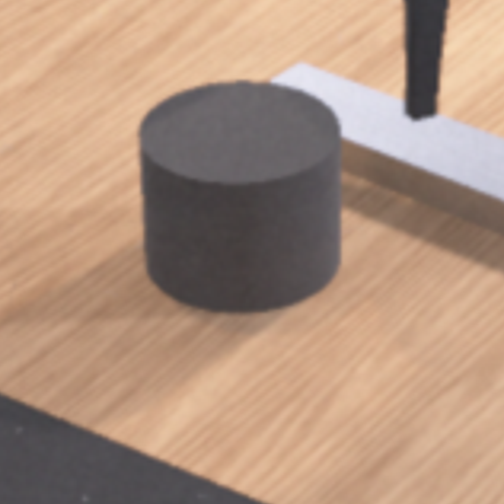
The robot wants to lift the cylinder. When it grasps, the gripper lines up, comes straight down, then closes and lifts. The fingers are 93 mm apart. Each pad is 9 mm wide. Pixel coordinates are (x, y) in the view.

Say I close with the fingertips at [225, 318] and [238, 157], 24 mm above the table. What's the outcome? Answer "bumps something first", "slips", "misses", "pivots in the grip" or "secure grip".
bumps something first
